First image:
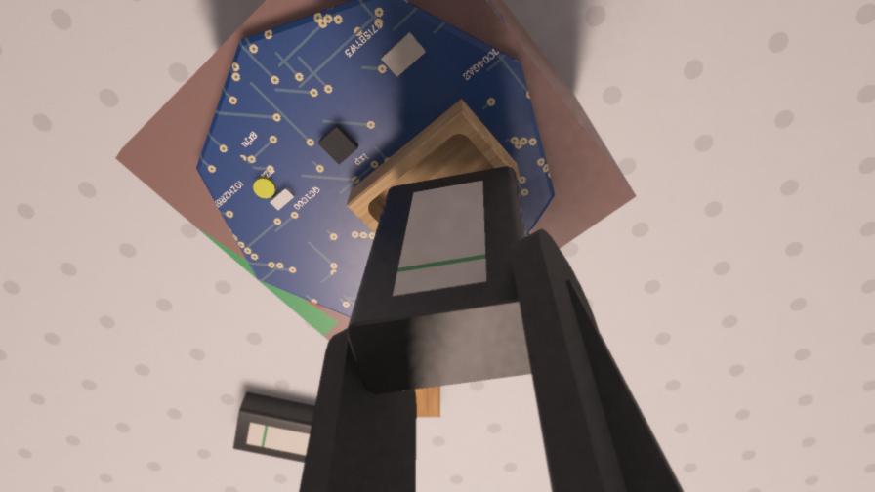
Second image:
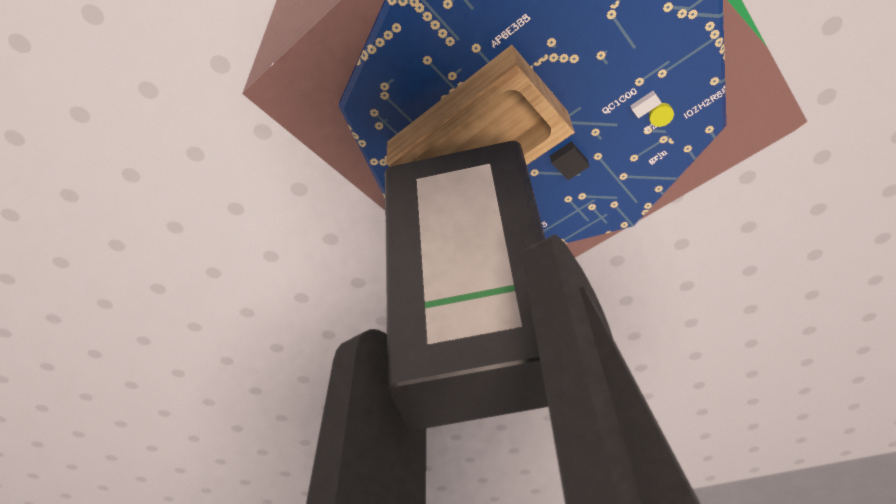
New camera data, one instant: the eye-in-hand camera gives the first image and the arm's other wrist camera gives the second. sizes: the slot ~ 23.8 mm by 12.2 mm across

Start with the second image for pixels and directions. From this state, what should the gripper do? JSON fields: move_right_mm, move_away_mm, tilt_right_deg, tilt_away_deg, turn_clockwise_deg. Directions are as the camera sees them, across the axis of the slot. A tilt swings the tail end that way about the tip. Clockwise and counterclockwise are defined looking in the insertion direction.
{"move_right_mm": 4.2, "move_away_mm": -0.5, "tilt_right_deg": -2, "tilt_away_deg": -2, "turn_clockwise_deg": -29}
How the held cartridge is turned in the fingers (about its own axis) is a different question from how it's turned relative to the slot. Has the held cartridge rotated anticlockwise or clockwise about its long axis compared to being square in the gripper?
clockwise
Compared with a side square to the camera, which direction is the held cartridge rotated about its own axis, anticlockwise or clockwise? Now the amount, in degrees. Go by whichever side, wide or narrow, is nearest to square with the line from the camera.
5.0° anticlockwise
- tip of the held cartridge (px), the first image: (455, 204)
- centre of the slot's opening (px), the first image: (432, 192)
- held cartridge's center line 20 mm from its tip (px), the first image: (451, 259)
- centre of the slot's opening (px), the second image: (479, 149)
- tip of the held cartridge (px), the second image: (457, 178)
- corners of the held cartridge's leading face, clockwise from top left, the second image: (382, 166), (520, 137), (528, 189), (399, 216)
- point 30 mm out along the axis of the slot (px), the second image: (494, 272)
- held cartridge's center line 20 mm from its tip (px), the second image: (468, 264)
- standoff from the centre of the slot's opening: 6.8 mm
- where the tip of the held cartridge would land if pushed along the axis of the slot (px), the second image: (455, 154)
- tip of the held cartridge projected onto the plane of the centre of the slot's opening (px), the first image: (454, 188)
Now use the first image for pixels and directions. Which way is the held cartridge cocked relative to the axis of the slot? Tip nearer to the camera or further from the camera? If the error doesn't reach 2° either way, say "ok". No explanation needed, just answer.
ok
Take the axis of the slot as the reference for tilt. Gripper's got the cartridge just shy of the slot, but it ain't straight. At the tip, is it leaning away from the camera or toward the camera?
Away
